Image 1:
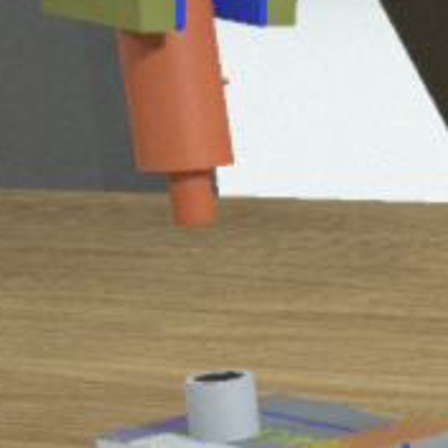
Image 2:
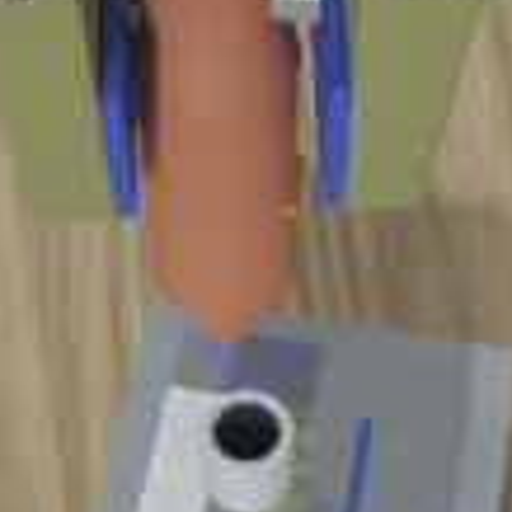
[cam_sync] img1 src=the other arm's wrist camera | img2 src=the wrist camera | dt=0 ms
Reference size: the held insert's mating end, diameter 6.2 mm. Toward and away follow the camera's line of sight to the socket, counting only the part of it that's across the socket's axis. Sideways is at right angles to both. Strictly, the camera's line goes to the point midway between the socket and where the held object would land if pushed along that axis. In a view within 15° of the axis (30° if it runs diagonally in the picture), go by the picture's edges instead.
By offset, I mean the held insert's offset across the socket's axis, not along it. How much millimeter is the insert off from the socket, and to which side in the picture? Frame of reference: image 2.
1.8 mm to the left

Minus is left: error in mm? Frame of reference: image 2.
-1.8 mm

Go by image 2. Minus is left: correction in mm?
1.8 mm

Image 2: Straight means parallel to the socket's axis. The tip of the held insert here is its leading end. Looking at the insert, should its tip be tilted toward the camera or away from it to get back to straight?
away

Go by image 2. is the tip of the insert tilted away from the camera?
no
